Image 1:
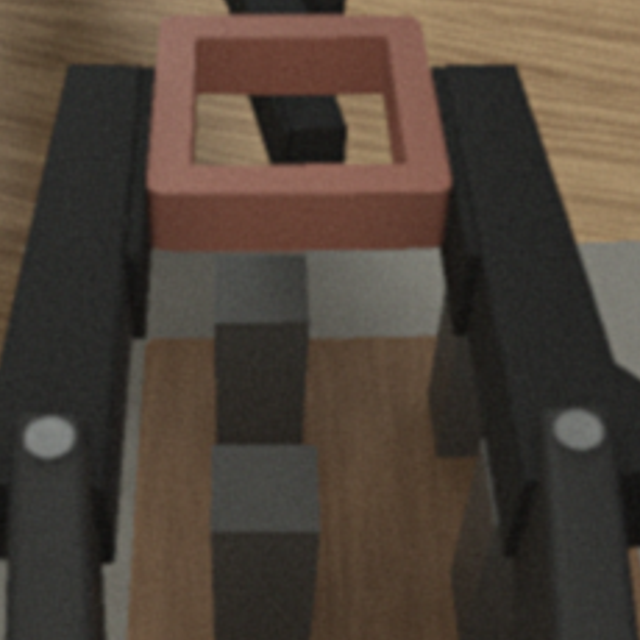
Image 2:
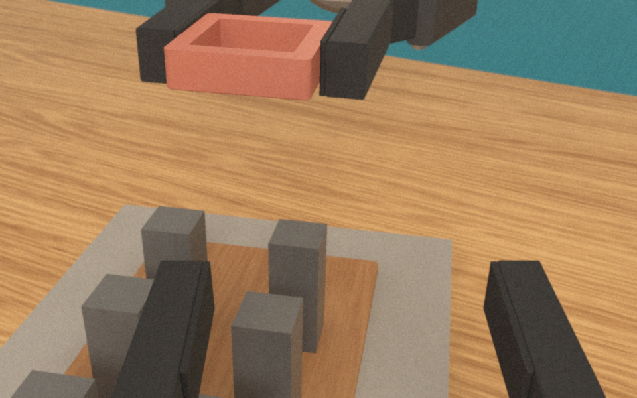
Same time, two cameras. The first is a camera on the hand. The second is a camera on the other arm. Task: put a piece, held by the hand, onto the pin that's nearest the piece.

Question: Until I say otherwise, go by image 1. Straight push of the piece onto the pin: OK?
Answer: Yes. It's lined up and straight, so guide it straight on.
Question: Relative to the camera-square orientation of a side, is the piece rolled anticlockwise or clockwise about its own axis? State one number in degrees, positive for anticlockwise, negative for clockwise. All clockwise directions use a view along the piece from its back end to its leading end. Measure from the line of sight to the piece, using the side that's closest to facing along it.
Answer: 3.3
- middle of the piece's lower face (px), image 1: (293, 155)
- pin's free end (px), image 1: (264, 487)
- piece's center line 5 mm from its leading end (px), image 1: (294, 125)
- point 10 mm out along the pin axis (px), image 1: (265, 453)
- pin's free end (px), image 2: (268, 311)
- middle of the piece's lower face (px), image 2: (255, 72)
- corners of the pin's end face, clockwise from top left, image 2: (246, 290), (302, 297), (291, 333), (230, 325)
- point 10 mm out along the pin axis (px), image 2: (267, 283)
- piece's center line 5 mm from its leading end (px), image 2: (254, 52)
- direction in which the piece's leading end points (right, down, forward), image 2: [-0.02, 0.88, 0.47]
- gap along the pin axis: 74.2 mm
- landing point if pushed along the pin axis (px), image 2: (259, 310)
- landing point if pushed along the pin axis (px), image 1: (280, 486)
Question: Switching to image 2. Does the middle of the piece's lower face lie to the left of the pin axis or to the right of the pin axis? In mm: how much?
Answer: 2.5 mm left
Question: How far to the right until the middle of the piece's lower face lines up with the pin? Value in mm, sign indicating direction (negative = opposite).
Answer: 2.5
